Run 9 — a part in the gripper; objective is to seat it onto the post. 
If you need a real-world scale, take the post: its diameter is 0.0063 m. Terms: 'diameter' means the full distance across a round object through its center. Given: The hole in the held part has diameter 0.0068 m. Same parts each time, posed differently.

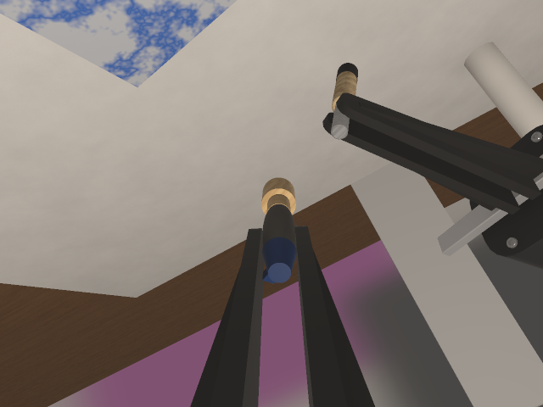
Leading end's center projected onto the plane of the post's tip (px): (283, 177)

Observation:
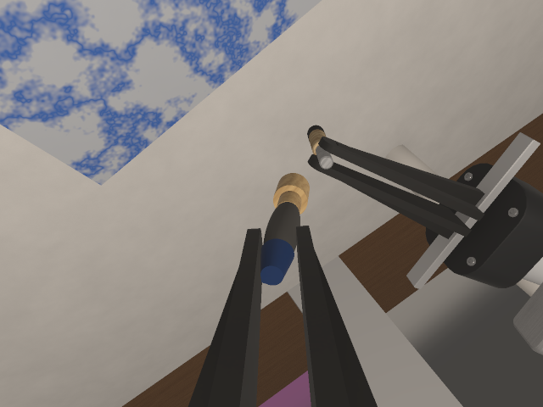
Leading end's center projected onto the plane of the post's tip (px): (291, 166)

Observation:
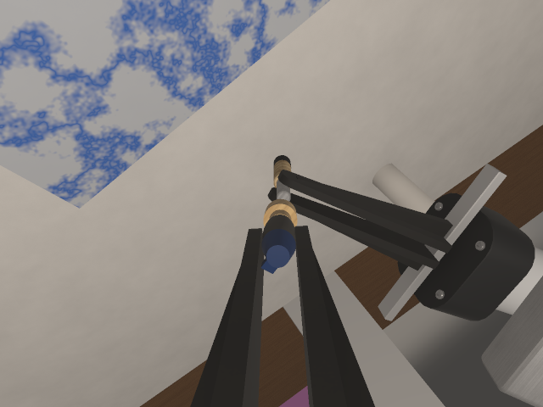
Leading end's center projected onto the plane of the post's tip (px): (280, 198)

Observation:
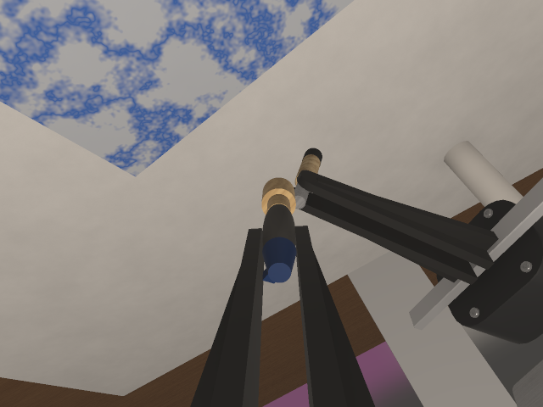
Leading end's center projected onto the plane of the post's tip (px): (282, 184)

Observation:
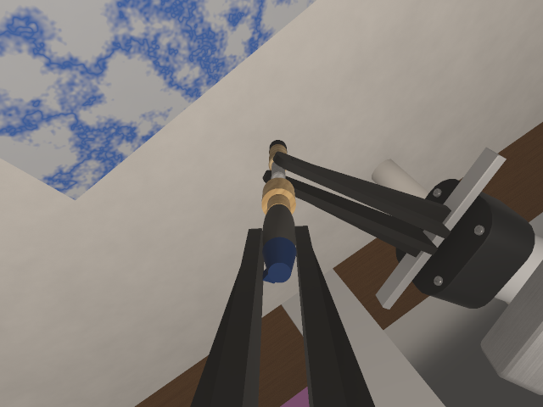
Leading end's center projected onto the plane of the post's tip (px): (278, 179)

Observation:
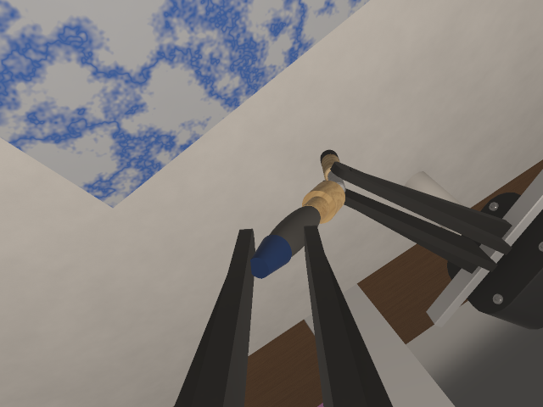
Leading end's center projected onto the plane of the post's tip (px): (327, 185)
